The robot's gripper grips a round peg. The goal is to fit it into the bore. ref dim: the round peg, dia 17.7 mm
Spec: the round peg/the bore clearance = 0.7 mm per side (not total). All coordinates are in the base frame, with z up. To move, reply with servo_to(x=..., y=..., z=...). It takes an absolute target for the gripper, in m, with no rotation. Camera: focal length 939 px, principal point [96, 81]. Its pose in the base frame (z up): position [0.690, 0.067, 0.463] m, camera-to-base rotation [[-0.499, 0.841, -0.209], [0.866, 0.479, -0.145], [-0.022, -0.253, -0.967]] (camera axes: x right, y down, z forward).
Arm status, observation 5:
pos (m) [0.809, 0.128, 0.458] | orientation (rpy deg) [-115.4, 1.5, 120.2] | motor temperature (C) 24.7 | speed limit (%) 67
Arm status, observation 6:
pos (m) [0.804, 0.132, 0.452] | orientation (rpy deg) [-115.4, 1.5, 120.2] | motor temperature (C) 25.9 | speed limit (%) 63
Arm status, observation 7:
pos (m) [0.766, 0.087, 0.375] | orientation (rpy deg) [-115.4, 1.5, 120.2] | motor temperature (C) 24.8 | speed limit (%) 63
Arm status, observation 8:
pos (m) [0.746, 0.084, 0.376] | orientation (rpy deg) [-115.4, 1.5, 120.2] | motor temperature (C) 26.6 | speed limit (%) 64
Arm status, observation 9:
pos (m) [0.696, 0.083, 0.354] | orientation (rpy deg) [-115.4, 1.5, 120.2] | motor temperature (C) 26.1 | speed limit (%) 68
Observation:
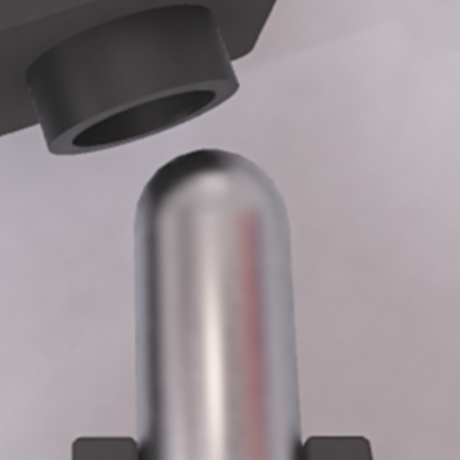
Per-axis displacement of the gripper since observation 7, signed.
[-0.070, -0.004, -0.021]
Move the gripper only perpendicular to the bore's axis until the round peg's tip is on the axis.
servo_to(x=0.700, y=0.080, z=0.347)
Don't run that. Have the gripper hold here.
servo_to(x=0.696, y=0.083, z=0.354)
